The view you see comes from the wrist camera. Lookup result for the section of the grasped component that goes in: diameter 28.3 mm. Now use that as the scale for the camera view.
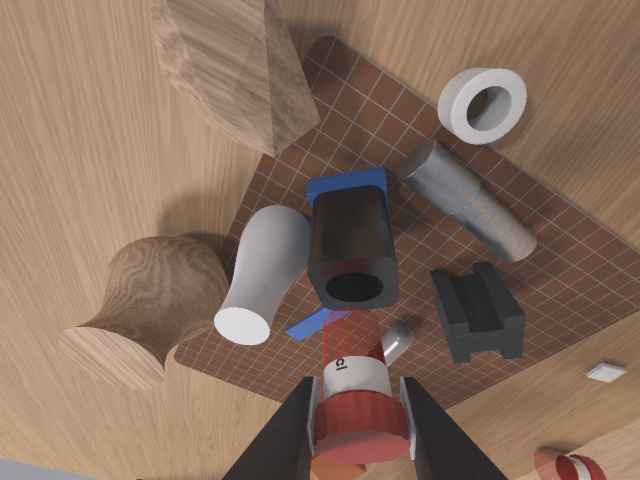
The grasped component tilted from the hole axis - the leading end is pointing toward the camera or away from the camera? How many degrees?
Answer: Away, 13°
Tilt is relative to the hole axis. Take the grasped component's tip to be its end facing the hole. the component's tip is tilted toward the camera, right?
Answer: no
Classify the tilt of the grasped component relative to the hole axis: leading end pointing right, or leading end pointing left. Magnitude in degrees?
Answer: Left, 3°
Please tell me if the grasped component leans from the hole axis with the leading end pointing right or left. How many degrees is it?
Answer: Left, 3°
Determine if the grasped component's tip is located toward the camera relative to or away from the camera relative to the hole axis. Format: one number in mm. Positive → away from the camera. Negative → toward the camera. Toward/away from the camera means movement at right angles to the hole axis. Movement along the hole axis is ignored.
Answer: 14
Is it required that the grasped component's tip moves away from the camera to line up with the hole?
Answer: No
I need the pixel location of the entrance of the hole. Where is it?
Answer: (354, 288)
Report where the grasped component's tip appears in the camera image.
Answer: (350, 322)
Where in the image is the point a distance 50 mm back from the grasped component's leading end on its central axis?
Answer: (360, 433)
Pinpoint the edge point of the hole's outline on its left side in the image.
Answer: (325, 289)
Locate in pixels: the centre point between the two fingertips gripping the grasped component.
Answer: (358, 387)
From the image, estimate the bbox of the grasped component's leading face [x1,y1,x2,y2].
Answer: [326, 306, 375, 337]
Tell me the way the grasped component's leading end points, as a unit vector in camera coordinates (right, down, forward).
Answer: [0.01, -0.59, 0.80]
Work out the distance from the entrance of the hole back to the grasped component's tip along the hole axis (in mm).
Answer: 12 mm
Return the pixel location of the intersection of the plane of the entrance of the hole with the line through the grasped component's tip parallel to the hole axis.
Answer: (349, 302)
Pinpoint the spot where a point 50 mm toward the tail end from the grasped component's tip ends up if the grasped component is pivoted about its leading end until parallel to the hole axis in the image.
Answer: (355, 440)
